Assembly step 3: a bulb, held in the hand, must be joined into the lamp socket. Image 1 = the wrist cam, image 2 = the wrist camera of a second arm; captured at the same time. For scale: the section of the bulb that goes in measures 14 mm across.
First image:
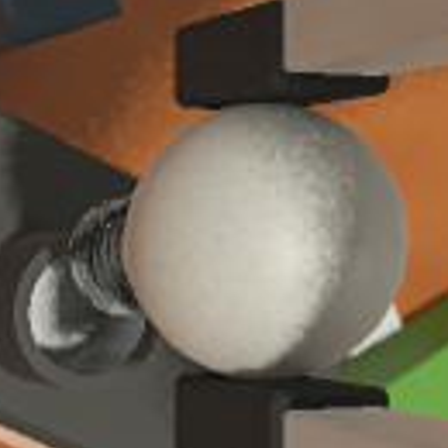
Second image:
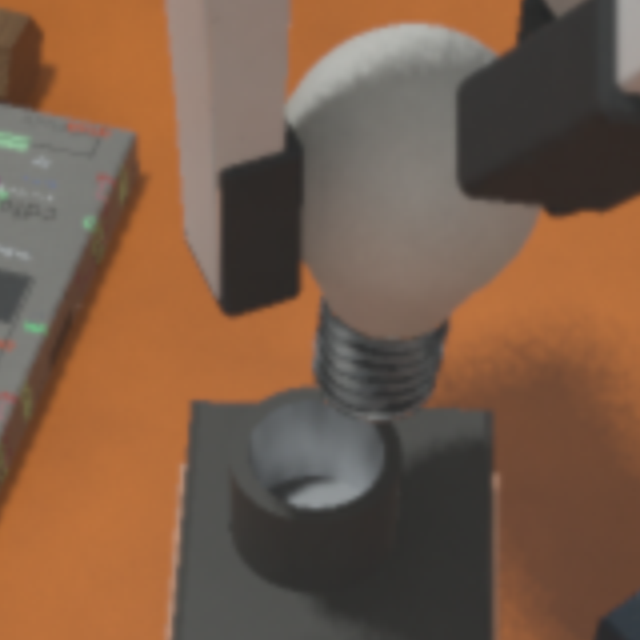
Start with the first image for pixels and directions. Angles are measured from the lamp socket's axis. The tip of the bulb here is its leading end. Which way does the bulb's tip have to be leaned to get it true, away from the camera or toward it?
Away
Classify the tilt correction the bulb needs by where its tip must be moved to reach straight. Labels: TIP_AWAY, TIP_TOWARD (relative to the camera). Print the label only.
TIP_AWAY
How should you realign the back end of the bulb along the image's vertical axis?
Tilt it down
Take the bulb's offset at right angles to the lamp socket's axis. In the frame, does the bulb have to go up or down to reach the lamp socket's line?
It has to go down in the frame.
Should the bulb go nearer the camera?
No
